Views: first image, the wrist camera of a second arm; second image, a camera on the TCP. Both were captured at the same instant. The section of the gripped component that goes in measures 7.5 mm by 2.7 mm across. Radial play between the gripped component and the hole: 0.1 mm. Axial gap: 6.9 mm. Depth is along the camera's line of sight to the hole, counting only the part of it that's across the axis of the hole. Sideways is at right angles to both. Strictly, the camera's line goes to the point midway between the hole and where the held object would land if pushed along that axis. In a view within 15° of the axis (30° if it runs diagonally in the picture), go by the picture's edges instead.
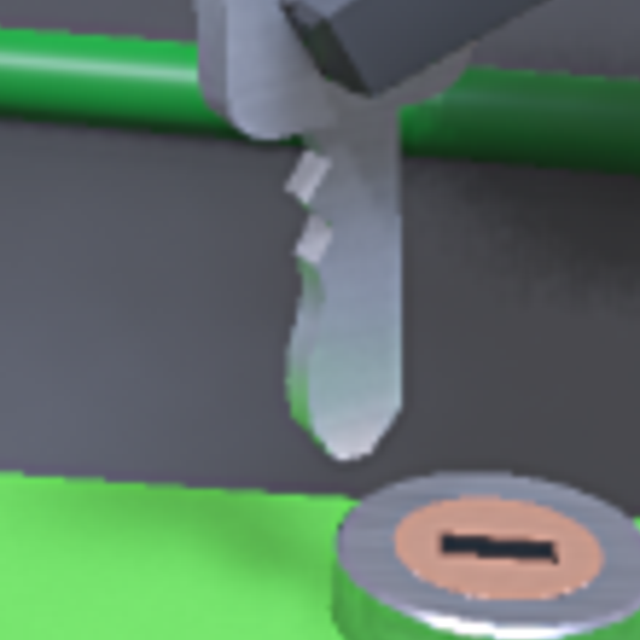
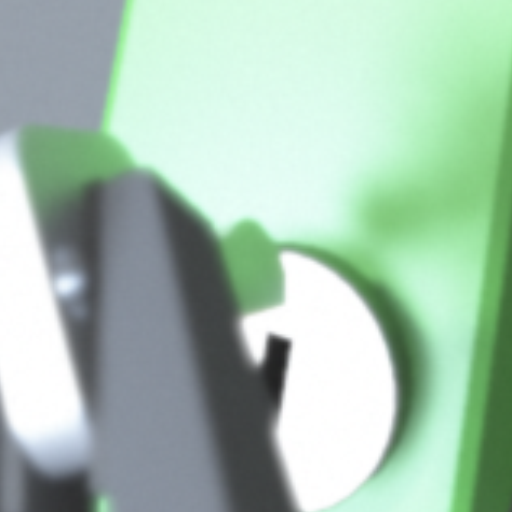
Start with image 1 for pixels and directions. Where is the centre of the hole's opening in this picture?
(497, 548)
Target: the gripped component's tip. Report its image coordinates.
(343, 449)
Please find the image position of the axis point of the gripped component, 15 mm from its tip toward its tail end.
(339, 253)
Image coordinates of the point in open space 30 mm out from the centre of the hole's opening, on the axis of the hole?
(527, 156)
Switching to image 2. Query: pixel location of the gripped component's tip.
(268, 263)
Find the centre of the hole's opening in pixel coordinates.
(273, 378)
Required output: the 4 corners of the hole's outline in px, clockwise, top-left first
(265, 327), (296, 337), (281, 430), (249, 419)
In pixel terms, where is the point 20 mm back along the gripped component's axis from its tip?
(179, 274)
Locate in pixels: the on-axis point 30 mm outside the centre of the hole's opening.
(121, 458)
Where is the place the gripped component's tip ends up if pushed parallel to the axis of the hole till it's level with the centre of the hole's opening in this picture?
(295, 255)
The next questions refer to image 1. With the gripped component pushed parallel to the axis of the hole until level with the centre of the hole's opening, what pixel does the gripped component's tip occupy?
(338, 535)
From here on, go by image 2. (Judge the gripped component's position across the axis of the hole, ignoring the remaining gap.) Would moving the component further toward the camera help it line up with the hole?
No
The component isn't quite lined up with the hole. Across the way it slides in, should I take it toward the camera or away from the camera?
away
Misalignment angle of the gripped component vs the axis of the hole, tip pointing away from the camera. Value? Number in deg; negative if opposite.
3
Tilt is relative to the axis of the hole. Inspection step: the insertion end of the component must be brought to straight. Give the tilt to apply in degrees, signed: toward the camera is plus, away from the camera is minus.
3°
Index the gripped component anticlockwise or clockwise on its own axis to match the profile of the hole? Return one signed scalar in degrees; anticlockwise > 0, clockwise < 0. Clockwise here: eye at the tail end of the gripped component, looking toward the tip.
-33
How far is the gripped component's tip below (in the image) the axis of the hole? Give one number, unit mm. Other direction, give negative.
-8.4
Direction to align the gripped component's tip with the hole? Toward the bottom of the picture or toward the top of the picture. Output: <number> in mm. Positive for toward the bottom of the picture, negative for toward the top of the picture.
8.4
